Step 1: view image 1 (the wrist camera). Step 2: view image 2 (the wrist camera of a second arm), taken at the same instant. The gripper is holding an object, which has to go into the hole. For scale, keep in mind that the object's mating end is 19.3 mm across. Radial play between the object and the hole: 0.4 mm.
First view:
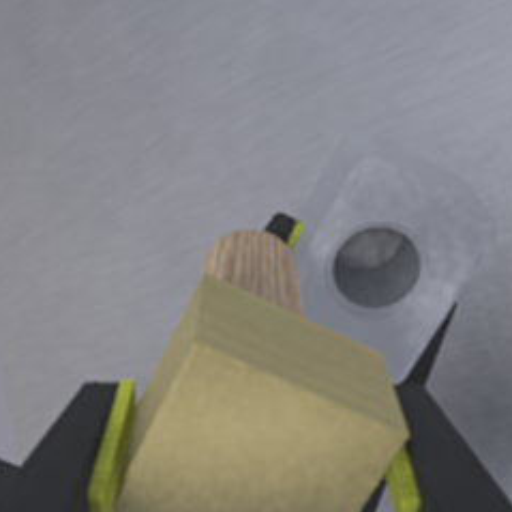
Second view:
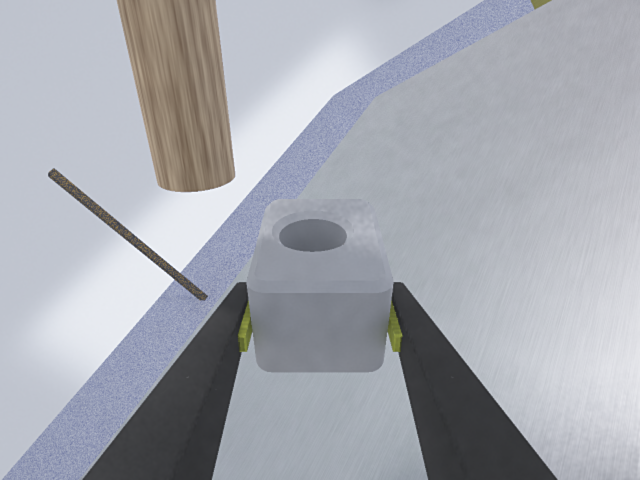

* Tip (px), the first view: (249, 274)
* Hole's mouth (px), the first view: (377, 271)
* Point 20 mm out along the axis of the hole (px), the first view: (390, 308)
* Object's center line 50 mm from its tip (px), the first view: (250, 395)
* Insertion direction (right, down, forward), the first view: [0.03, -0.40, 0.92]
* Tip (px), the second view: (197, 177)
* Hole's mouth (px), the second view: (312, 229)
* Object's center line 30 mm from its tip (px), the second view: (175, 46)
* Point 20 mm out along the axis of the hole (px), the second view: (312, 164)
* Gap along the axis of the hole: 19.0 mm
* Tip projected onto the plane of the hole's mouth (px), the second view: (208, 240)
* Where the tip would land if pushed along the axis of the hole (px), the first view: (249, 241)
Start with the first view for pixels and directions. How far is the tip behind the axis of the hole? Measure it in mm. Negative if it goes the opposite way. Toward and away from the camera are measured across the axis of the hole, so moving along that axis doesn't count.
-12.6
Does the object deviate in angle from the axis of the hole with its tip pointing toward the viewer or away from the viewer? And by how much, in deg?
Away, 1°
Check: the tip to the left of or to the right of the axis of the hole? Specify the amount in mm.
Left, 27.2 mm
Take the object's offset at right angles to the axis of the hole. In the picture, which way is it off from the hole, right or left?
left
